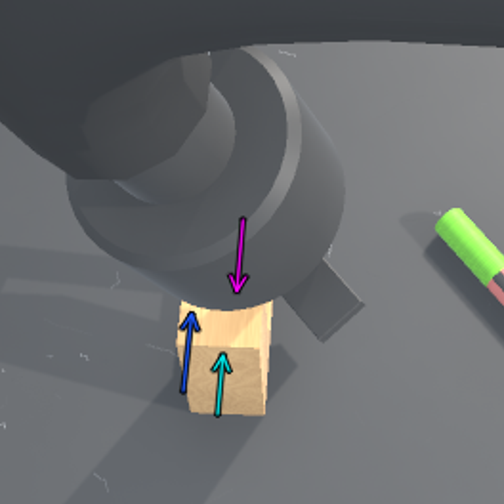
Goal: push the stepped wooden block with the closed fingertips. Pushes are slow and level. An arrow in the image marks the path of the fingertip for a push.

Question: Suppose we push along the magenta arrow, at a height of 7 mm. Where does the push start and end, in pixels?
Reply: From (243, 219) to (236, 291)

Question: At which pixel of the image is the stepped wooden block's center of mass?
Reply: (228, 336)

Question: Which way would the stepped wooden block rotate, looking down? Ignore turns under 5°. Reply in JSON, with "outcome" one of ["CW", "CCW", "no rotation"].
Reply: {"outcome": "no rotation"}
